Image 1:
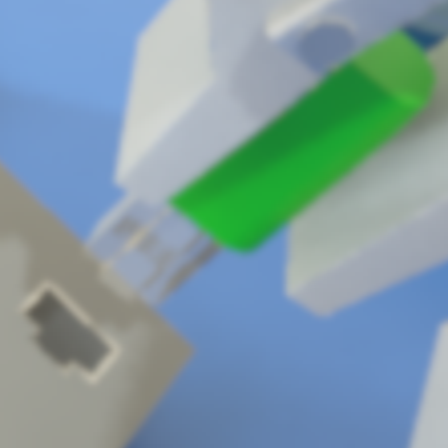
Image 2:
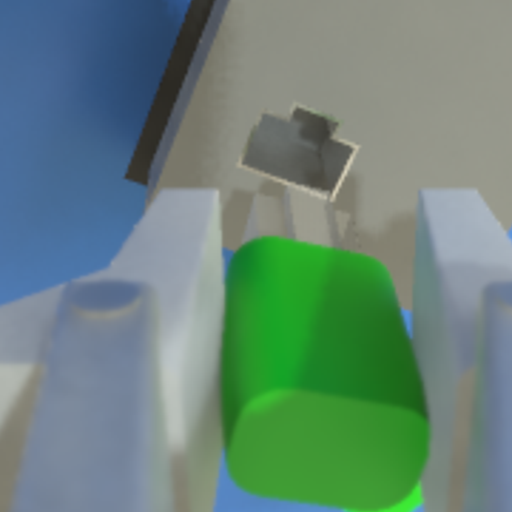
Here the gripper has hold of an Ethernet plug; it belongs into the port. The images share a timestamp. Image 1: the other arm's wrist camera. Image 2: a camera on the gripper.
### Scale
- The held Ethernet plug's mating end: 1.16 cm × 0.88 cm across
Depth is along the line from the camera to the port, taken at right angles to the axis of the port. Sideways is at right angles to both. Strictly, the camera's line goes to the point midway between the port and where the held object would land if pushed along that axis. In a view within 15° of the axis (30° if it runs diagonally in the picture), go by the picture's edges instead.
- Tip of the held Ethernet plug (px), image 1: [125, 266]
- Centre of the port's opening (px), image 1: [69, 331]
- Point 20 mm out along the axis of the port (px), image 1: [165, 243]
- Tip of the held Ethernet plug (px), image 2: [296, 227]
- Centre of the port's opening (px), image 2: [298, 155]
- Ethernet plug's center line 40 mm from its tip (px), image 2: [329, 447]
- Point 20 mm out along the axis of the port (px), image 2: [311, 229]
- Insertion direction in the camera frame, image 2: [-0.09, -0.51, 0.85]
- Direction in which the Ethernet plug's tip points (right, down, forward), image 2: [-0.09, -0.51, 0.85]
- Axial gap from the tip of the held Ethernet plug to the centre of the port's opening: 10 mm
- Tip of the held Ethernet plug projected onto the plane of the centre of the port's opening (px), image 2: [290, 190]
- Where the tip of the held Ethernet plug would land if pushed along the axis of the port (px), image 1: [79, 308]

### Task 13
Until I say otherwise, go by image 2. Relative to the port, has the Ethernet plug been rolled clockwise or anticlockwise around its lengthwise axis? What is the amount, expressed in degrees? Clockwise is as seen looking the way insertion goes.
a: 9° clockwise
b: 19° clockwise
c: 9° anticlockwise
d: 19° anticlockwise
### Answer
c

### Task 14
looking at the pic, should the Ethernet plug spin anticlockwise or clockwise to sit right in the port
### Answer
clockwise

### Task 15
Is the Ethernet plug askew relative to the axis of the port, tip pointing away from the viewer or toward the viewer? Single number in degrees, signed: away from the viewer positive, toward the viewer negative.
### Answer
0

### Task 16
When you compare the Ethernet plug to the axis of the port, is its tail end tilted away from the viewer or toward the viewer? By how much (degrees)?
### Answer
0°

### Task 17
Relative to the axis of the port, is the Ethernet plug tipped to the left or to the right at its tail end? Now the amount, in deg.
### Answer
0°

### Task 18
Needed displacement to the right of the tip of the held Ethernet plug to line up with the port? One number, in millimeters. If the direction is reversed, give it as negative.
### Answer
+2

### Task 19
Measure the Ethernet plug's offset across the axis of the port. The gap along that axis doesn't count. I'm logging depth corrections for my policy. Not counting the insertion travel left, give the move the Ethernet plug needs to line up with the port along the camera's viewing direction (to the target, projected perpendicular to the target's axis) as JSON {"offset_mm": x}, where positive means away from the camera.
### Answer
{"offset_mm": -5}

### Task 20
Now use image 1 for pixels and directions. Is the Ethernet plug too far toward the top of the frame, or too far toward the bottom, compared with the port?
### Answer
Too far toward the top
